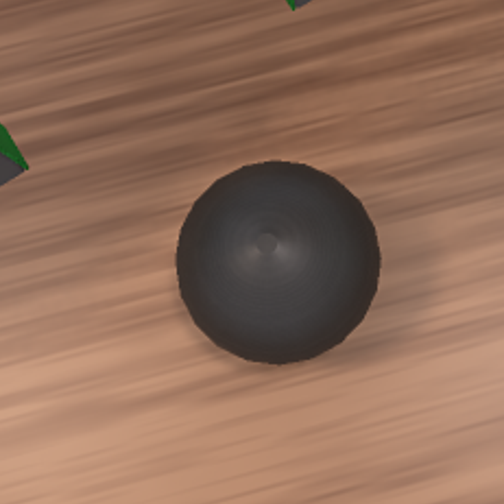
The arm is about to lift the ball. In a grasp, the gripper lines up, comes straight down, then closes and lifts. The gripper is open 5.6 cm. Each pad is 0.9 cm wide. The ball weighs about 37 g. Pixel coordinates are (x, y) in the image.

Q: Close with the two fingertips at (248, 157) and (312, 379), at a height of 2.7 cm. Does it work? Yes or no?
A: Yes
